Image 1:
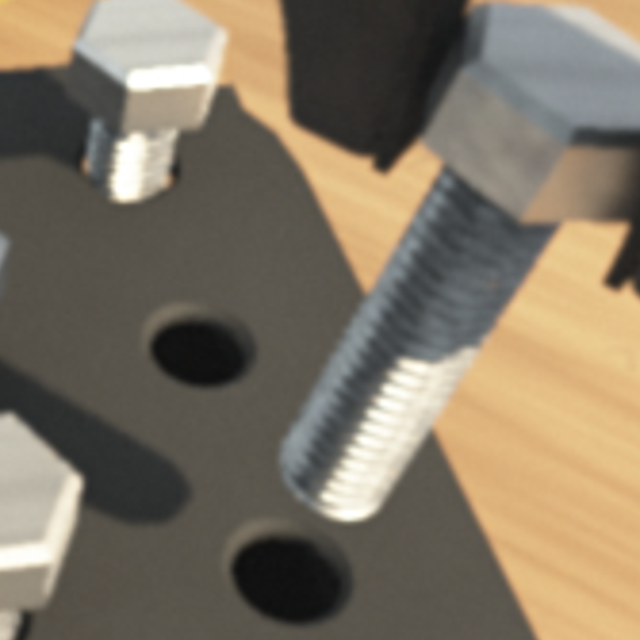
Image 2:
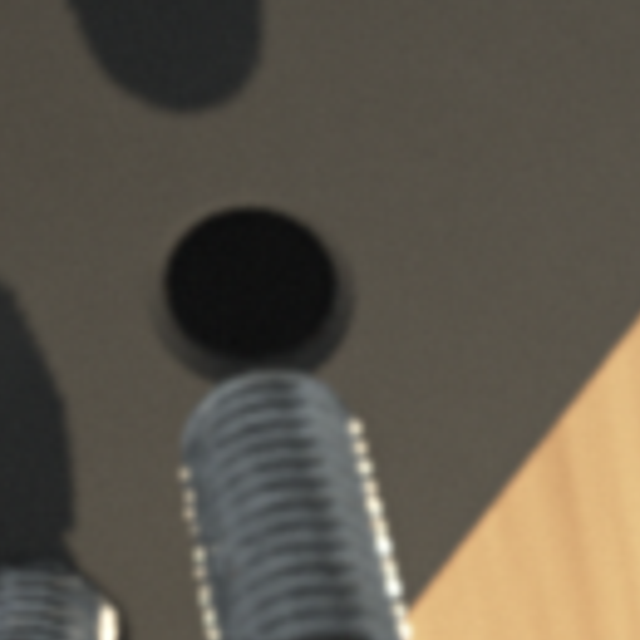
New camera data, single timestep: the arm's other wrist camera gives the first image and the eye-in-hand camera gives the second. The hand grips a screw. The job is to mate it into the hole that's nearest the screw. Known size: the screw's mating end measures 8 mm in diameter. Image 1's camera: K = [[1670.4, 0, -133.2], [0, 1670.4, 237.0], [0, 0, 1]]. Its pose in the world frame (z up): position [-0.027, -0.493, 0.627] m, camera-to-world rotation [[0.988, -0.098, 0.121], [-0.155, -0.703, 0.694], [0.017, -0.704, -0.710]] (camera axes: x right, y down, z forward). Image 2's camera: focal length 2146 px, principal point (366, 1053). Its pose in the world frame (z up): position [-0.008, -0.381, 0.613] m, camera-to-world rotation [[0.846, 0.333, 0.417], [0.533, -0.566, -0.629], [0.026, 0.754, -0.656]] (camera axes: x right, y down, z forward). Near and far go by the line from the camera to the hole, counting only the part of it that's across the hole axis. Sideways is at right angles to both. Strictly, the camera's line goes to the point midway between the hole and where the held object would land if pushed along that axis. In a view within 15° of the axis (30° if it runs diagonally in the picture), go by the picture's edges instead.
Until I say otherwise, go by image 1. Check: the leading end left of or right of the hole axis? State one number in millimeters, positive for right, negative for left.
0.6

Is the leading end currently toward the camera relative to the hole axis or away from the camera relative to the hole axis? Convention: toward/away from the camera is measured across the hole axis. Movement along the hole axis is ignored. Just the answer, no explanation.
Away

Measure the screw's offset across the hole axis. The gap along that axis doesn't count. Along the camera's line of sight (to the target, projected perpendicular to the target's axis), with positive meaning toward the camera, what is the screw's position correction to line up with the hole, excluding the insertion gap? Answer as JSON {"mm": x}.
{"mm": 0.7}

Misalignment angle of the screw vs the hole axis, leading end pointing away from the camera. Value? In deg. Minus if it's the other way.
-5

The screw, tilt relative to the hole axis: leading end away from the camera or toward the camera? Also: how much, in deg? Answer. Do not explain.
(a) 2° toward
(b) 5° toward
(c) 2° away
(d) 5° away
b

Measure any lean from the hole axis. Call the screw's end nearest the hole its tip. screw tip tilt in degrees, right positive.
-8
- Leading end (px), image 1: (329, 476)
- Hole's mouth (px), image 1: (287, 570)
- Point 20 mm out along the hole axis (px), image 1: (345, 405)
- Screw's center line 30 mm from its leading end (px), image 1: (515, 170)
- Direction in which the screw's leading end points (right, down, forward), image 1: [-0.18, 0.70, 0.69]
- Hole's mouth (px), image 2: (250, 297)
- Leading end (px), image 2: (267, 440)
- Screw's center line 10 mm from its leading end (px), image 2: (299, 594)
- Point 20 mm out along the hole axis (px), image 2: (246, 550)
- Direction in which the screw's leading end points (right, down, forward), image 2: [-0.16, -0.80, 0.57]
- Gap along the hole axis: 11.6 mm
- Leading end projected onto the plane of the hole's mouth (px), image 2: (268, 302)
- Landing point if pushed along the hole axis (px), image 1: (297, 567)

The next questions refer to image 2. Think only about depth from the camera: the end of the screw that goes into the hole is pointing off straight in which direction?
Toward the camera

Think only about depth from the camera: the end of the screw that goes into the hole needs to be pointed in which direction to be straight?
Away from the camera
